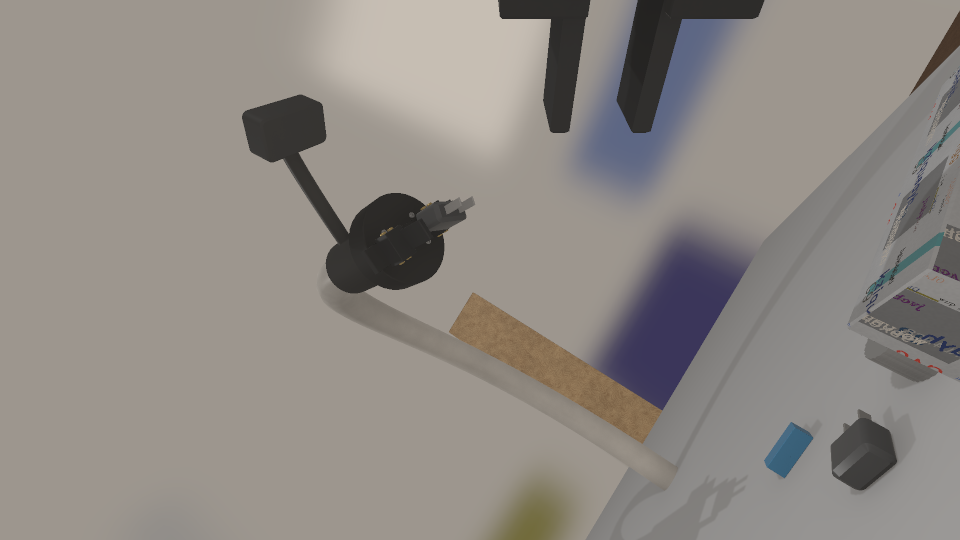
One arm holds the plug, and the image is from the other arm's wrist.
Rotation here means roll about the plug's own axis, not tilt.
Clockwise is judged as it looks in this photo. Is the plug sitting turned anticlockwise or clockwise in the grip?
Clockwise
